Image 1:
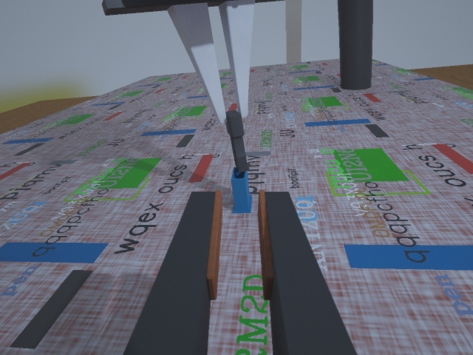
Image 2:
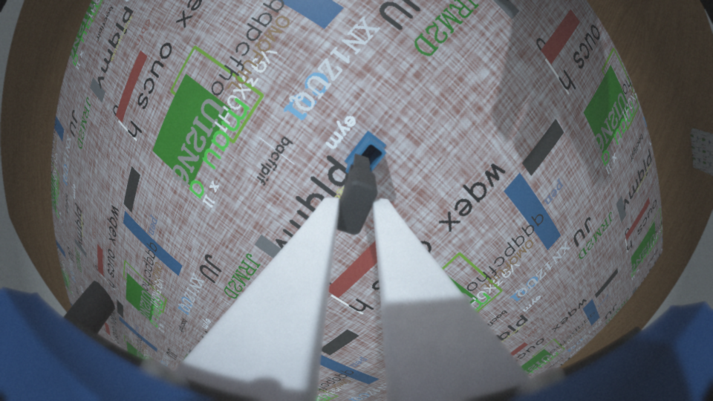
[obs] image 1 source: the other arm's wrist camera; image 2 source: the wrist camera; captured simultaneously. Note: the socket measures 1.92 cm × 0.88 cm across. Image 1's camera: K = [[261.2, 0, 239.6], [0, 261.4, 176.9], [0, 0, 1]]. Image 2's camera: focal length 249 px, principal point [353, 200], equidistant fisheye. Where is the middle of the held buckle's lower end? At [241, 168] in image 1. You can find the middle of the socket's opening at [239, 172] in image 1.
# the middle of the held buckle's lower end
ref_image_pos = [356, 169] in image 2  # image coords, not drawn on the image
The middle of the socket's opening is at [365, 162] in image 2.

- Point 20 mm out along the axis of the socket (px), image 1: [236, 150]
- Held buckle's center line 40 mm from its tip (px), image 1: [233, 120]
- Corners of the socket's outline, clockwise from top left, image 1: [234, 167], [245, 167], [243, 178], [232, 178]
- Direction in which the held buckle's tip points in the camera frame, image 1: [0.16, 0.90, 0.40]
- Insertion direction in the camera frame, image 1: [0.10, 0.87, 0.48]
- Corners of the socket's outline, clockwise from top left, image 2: [370, 143], [383, 153], [361, 180], [348, 171]
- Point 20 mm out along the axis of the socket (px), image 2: [366, 170]
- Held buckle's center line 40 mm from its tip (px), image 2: [355, 203]
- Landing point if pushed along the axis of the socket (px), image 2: [356, 168]
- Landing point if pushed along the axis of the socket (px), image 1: [241, 169]

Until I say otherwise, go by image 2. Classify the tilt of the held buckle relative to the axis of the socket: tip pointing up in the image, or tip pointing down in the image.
Up

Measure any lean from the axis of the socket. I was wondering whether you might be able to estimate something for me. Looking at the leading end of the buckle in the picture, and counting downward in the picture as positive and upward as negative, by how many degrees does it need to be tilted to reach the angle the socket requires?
+6.1°

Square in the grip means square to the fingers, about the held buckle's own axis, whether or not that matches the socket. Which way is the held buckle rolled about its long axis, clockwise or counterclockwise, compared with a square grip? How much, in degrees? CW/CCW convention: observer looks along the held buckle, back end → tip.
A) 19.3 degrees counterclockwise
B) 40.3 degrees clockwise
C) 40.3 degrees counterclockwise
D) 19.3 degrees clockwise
D

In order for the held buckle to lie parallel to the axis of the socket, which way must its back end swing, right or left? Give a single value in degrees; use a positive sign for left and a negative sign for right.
+0.5

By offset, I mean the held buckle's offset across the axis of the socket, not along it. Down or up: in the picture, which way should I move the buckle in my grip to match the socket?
up

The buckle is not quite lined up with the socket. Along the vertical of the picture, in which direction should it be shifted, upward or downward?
Upward

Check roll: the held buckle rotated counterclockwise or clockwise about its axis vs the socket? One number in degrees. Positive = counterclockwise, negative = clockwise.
+16.8

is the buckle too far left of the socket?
yes

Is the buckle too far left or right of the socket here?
left

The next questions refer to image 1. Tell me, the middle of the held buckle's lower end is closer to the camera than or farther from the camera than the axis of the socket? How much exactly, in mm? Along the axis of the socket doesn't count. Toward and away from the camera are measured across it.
Farther, 5.7 mm

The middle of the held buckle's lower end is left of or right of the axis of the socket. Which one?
Right

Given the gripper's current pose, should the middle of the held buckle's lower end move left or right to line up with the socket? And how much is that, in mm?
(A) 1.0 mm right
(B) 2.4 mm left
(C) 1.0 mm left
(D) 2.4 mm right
B
